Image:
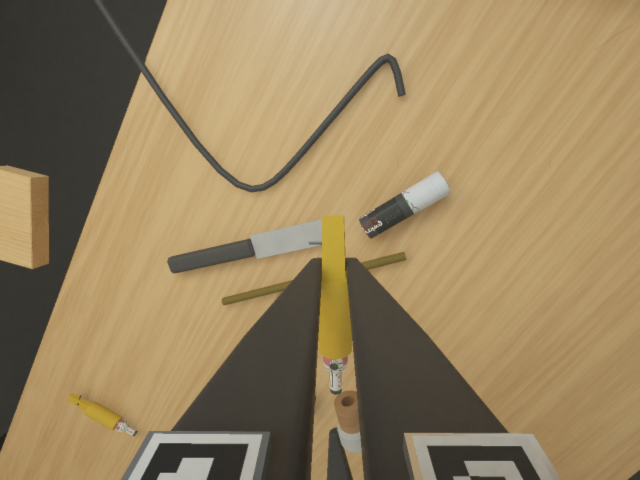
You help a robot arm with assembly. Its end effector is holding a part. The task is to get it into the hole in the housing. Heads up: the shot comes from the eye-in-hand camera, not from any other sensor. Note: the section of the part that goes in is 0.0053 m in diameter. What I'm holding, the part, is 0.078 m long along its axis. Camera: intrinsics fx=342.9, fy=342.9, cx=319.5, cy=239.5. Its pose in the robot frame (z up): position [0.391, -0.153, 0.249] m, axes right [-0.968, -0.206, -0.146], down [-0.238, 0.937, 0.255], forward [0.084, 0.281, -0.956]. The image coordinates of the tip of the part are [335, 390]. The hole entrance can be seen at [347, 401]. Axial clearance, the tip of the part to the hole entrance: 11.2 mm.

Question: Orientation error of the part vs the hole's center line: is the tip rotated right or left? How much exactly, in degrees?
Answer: 11° left

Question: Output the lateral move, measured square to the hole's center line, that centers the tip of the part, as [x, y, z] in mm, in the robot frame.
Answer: [-2.2, -1.5, -4.8]

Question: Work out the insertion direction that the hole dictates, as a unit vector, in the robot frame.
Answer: [-0.41, 0.91, -0.10]

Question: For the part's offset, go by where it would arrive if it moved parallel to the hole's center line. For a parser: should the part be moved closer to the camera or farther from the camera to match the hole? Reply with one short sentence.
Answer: It should be moved farther from the camera.

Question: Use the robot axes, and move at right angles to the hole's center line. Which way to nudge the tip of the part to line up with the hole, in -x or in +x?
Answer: -x

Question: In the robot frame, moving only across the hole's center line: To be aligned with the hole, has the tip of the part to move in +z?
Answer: No

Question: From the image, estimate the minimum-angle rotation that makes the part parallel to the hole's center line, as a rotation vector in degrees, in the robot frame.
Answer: [-1, 1, 11]

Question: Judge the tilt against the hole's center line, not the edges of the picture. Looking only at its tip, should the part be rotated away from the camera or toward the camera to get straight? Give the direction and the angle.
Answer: Toward the camera, 2°

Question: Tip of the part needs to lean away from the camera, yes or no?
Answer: No

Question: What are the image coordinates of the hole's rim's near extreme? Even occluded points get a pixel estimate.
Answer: [349, 406]

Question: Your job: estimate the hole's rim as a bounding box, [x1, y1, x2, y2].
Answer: [341, 395, 354, 406]

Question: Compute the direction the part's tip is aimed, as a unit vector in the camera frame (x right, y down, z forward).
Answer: [0.03, 0.94, 0.34]

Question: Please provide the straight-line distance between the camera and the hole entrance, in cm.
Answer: 17.2 cm

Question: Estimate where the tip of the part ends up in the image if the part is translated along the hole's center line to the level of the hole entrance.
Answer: [341, 410]

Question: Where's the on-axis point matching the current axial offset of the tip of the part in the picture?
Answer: [342, 381]
